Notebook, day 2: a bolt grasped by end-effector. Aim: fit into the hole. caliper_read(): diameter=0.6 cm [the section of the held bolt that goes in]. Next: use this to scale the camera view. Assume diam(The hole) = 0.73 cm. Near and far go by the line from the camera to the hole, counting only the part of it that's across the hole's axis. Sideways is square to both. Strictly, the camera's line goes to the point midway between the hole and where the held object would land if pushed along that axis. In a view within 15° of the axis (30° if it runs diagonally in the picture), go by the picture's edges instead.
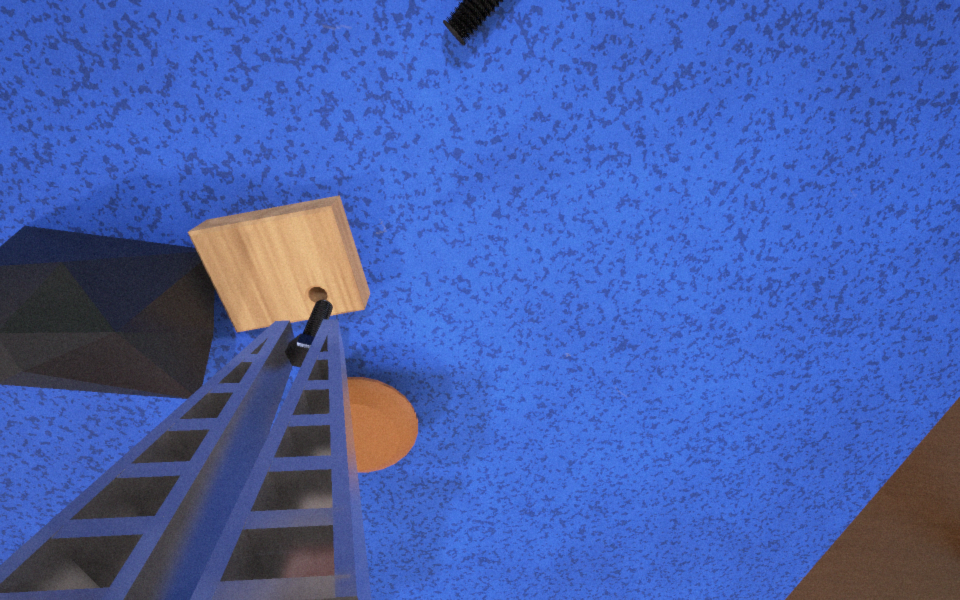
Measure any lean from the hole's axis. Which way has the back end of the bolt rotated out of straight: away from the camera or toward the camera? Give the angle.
Away from the camera, 6°

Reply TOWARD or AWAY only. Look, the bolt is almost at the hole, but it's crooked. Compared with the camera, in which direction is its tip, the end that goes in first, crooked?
TOWARD

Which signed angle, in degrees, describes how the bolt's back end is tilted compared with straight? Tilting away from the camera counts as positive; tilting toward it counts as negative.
+6°

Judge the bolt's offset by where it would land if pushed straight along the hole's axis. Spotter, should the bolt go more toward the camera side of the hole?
No

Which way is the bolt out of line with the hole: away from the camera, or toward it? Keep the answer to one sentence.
It is out of line toward the camera.

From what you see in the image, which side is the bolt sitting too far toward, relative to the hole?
The right

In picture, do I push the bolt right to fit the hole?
No

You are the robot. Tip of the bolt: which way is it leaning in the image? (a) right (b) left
b

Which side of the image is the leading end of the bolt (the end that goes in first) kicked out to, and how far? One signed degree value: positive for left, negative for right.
3°

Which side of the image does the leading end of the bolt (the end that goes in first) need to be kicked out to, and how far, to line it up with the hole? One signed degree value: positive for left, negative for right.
-3°
